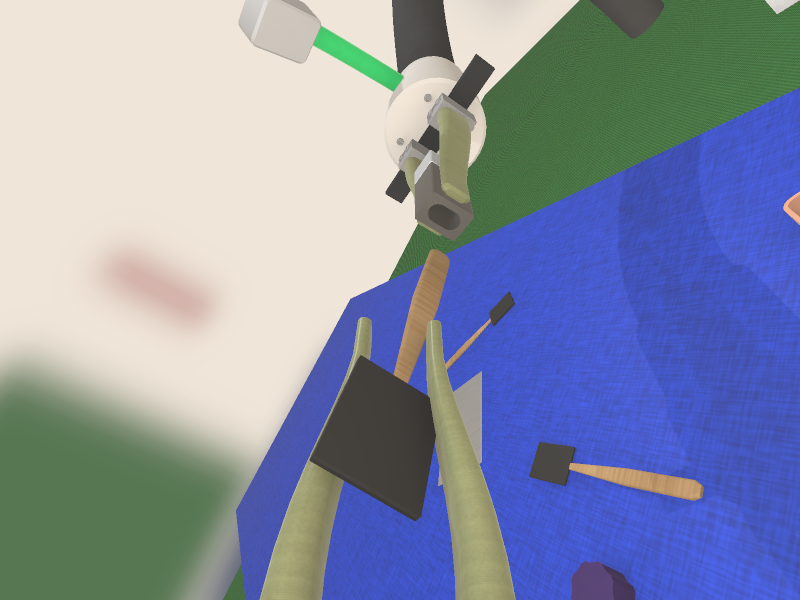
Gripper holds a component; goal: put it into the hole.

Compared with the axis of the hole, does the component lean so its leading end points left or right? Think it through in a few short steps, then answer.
Leading end at (440, 254)
50 mm back along its center line: (424, 303)
If it were straight, that would be at (446, 320)
The difference has a component of 19.5 px left
At about 2.44 px/mm, that's 19.5 / 2.44 = 8.0 mm
Its rear end leans asin(8.0 / 50) = 9° that way, so its leading end points right
So: right

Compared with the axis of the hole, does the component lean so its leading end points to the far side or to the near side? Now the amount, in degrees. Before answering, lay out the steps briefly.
Leading end at (440, 254)
50 mm back along its center line: (424, 303)
If it were straight, that would be at (446, 320)
The difference has a component of 16.3 px to the near side
At about 1.85 px/mm, that's 16.3 / 1.85 = 8.8 mm
Its rear end leans asin(8.8 / 50) = 10° that way, so its leading end points to the far side
So: far side, 10 degrees

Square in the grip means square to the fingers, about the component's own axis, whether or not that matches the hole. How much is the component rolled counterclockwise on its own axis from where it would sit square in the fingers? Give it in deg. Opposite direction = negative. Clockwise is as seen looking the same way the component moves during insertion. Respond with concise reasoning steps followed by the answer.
Across its leading end, its midline runs from (435, 250) to (446, 257)
Square in the fingers, that would run from (433, 253) to (447, 254)
So it's rolled about 29° clockwise
So: -29

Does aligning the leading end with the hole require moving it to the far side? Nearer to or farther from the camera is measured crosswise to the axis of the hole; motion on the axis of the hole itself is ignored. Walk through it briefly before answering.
Leading end at (440, 254), hole at (444, 217)
Gap along the axis ≈ 4.3 mm
Pushed straight in, it lands at (440, 249)
Its miss has a component of 31.4 px to the far side
Scale that way ≈ 1.75 px/mm
Offset = 31.4 / 1.75 = 17.9 mm
So: no
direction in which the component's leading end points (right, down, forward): [0.21, -0.49, 0.84]
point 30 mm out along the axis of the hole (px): (447, 251)
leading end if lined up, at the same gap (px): (444, 221)
